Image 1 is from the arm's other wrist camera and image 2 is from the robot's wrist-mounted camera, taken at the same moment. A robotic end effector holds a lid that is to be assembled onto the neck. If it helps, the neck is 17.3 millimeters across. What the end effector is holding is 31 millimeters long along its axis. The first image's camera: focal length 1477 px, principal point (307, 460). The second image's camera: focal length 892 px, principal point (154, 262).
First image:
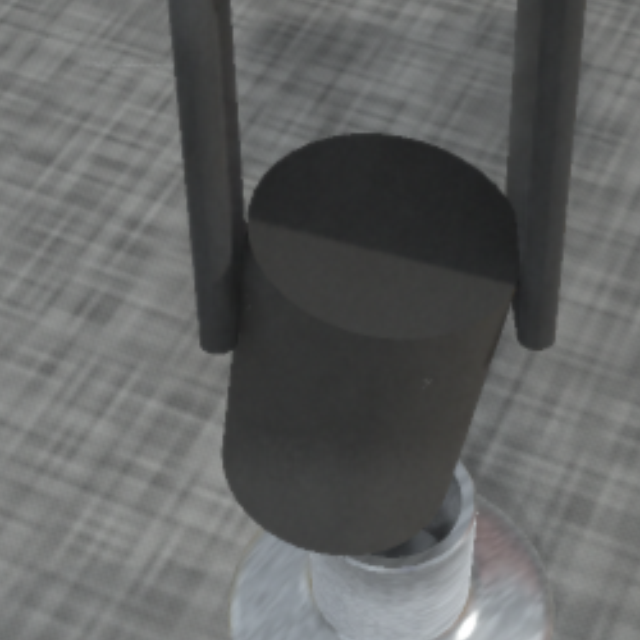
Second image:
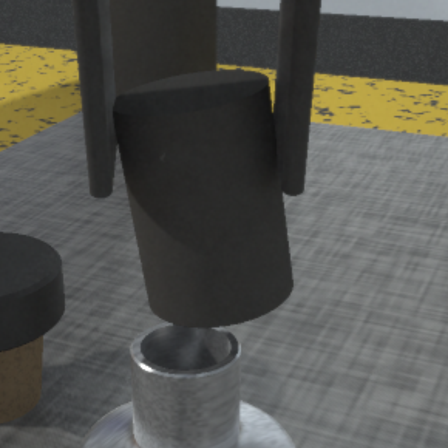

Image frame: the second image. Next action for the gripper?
Tilt the lid's back end 8° right, pivoting on its leading end. Shift the lid 5.4 mm left and 1.4 mm closer to the camera. Then push it straight on.
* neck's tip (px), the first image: (392, 498)
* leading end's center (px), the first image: (336, 459)
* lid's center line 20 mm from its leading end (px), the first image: (366, 324)
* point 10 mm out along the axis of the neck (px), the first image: (393, 439)
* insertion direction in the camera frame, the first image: [0.04, 0.59, 0.81]
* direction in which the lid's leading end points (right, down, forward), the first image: [-0.11, 0.57, 0.81]
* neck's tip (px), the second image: (185, 346)
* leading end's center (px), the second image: (220, 292)
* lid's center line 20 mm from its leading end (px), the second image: (201, 169)
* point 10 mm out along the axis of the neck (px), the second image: (184, 288)
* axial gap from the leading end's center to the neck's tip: 8.6 mm
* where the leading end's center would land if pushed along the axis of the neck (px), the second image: (220, 341)
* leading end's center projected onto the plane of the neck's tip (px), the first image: (338, 509)

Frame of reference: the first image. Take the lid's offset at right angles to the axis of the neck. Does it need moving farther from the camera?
Yes.

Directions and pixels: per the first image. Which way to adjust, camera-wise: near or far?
Far.
